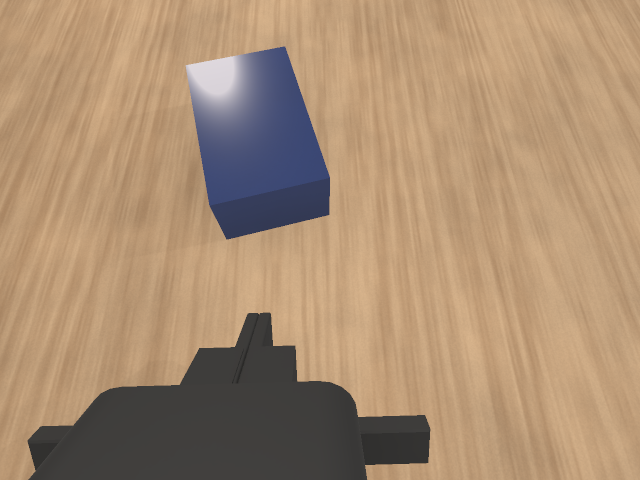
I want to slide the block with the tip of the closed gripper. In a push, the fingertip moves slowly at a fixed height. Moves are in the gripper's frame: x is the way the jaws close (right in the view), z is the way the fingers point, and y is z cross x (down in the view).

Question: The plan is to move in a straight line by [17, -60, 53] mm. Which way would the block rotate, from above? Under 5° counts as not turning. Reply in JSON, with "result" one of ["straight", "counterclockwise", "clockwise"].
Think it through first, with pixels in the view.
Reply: The push goes from [261, 338] to [302, 172].
In the view, it goes mostly up.
The center of mass is at [256, 139]. Projected to the push's height, it's at [255, 131].
The push's line passes right of the center of mass.
Pushing up, right of the center of mass, turns it counterclockwise.
Answer: {"result": "counterclockwise"}
